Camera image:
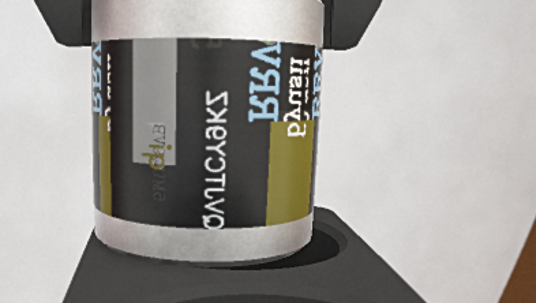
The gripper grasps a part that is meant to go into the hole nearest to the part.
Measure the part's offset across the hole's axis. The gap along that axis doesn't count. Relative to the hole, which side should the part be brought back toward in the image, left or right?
Right

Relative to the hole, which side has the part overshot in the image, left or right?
Left

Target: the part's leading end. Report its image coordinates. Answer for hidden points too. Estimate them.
[203, 235]

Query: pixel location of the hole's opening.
[231, 232]

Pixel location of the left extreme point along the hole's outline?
[123, 230]

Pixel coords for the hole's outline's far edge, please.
[230, 208]

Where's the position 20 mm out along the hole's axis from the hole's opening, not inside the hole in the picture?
[233, 161]

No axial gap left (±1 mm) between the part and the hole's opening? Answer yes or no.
yes

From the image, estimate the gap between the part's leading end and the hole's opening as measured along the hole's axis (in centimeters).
0.03 cm

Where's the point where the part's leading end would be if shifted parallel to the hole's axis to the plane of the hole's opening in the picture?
[203, 236]

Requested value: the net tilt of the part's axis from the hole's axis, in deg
0°
